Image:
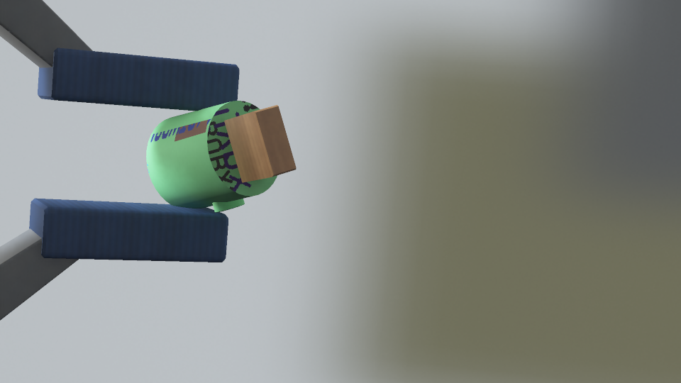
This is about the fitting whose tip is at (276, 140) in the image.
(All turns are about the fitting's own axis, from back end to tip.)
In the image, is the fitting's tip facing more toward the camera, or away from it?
Toward
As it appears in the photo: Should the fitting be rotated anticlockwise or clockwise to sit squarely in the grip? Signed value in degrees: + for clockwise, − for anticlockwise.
+18.2
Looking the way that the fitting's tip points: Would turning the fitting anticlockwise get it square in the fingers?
Yes
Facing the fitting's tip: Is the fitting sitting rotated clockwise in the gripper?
No
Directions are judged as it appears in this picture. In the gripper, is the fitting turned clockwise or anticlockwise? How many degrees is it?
Anticlockwise, 18.2 degrees
